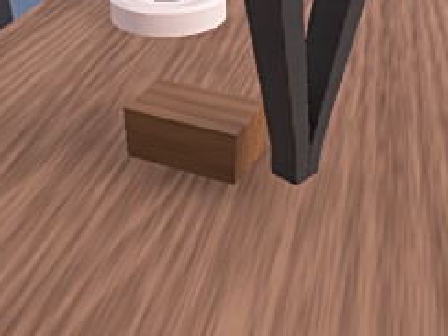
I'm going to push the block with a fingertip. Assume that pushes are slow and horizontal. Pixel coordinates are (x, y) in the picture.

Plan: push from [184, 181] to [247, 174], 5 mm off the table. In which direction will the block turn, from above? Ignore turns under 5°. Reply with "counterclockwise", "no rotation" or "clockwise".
counterclockwise
